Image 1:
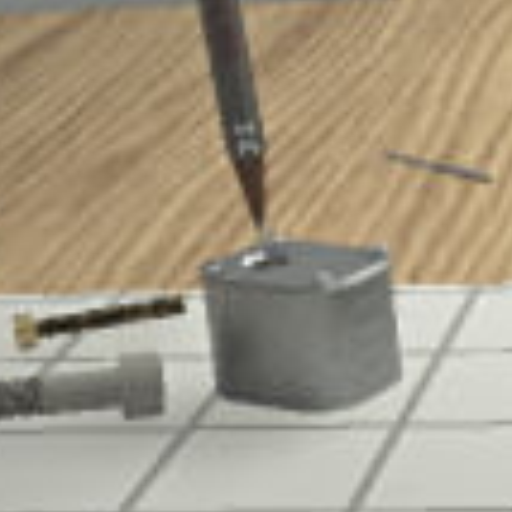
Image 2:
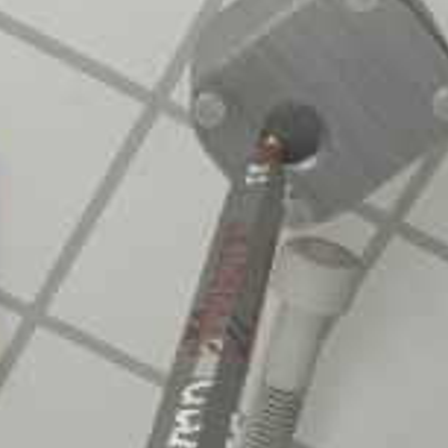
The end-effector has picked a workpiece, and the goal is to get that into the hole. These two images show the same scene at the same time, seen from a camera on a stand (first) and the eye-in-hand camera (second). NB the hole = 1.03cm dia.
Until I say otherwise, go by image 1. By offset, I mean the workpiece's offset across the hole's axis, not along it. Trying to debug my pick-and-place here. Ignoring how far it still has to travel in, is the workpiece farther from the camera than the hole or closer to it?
Farther
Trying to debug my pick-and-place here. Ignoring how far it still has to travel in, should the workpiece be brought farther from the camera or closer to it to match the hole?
Closer
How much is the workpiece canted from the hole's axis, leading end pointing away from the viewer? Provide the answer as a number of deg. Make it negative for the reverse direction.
-8
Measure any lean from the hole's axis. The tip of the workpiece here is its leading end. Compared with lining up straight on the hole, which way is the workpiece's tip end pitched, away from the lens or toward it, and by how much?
Toward the lens, 8°
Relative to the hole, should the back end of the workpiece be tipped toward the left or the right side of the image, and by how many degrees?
Toward the right side, 4 degrees
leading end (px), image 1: [264, 245]
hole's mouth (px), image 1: [266, 260]
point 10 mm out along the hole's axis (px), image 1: [261, 220]
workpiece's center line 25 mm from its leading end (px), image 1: [244, 142]
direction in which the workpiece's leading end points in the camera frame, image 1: [0.14, 0.96, 0.25]
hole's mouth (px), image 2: [292, 137]
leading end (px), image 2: [272, 139]
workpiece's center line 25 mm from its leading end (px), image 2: [256, 196]
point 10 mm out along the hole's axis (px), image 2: [295, 157]
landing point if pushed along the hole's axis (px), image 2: [271, 133]
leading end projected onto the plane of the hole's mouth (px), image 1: [265, 256]
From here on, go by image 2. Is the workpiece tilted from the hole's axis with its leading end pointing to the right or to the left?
right
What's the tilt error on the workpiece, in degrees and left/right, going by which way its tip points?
8° right
